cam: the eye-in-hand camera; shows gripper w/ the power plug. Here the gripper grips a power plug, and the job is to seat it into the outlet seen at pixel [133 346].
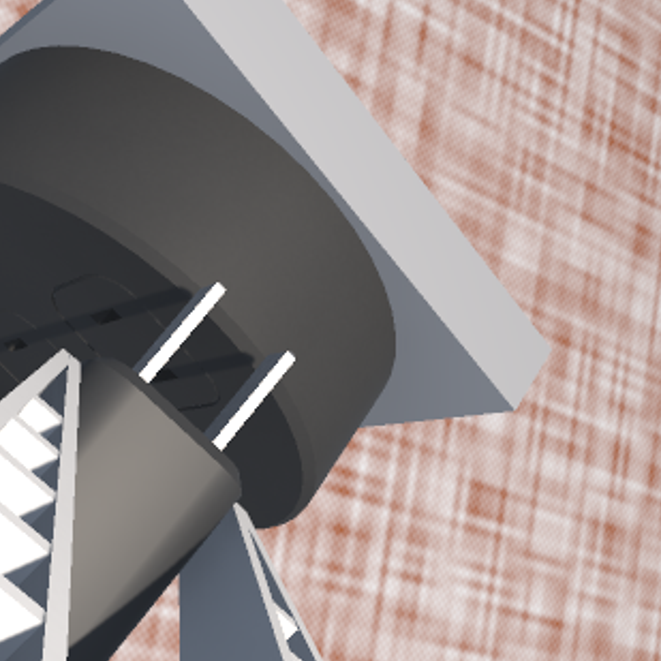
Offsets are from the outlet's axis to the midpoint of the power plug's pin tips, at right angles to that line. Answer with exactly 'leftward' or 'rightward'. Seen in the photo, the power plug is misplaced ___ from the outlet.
rightward
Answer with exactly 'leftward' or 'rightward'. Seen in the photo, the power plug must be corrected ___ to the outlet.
leftward
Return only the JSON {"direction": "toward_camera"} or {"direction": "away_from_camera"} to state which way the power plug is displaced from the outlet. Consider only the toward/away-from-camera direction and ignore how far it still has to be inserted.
{"direction": "toward_camera"}
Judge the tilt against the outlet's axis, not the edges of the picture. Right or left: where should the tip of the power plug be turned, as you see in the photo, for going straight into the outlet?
left
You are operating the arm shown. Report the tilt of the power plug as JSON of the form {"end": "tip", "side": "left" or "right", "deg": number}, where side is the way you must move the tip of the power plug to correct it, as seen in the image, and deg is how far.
{"end": "tip", "side": "left", "deg": 3.0}
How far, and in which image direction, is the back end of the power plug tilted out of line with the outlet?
3.0° to the left
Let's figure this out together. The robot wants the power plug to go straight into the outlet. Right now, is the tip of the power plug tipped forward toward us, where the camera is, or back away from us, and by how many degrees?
Forward toward us, 11.0 degrees.
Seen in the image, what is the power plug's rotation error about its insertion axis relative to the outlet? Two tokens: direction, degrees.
anticlockwise 8.3
